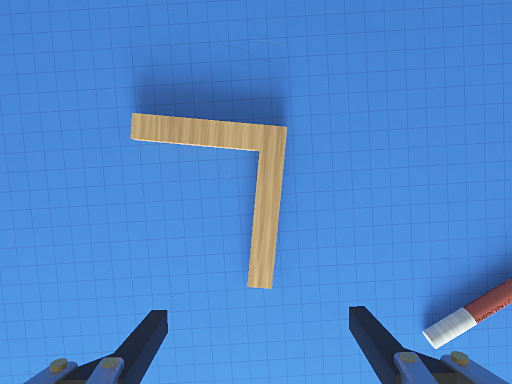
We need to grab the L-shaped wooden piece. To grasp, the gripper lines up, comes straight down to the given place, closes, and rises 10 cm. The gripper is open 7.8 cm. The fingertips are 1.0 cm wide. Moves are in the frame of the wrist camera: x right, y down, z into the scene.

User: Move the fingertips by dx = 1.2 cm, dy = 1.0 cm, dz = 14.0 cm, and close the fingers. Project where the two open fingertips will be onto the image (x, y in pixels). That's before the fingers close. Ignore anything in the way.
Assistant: (225, 268) and (316, 266)

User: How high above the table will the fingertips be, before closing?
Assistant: 0.8 cm

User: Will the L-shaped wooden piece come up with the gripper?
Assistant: Yes

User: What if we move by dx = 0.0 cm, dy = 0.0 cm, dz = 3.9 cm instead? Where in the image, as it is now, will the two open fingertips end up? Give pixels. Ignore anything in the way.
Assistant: (186, 293) and (328, 290)

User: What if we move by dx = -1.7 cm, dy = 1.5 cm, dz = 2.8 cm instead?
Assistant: (149, 329) and (300, 326)

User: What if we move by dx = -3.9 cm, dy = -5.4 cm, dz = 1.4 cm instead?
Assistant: (93, 194) and (257, 191)

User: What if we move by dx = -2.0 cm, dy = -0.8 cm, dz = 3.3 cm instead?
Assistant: (147, 281) and (294, 278)
